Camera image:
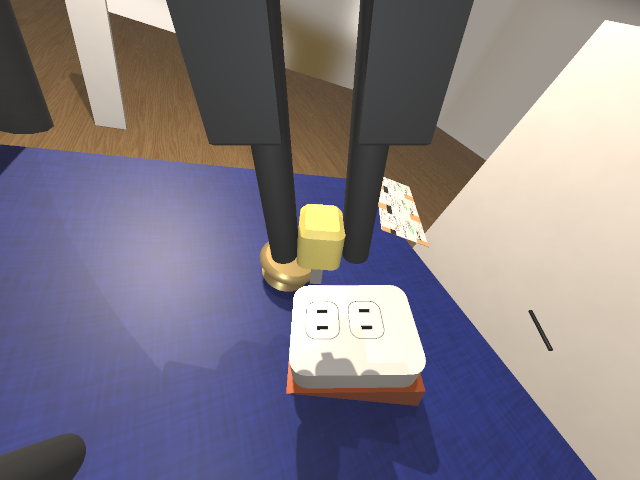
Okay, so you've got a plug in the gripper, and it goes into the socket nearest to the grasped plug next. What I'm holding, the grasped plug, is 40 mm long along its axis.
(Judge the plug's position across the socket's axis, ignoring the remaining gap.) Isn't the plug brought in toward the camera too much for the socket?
No

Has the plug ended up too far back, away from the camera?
Yes

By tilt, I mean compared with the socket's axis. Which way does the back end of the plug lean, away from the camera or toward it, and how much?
Away from the camera, 5 degrees.

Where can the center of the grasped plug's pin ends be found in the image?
(315, 275)

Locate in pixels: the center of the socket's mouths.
(322, 319)

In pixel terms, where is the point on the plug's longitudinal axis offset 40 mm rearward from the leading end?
(322, 217)

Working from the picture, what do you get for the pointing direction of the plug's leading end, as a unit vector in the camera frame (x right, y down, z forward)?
[-0.09, 0.79, 0.61]

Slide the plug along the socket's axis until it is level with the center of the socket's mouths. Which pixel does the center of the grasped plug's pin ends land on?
(316, 316)
